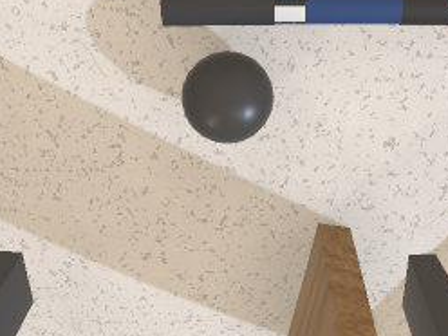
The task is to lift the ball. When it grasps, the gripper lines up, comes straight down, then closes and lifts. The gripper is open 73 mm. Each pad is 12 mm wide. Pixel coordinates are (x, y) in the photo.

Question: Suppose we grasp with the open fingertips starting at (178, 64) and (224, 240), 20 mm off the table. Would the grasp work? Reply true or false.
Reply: false
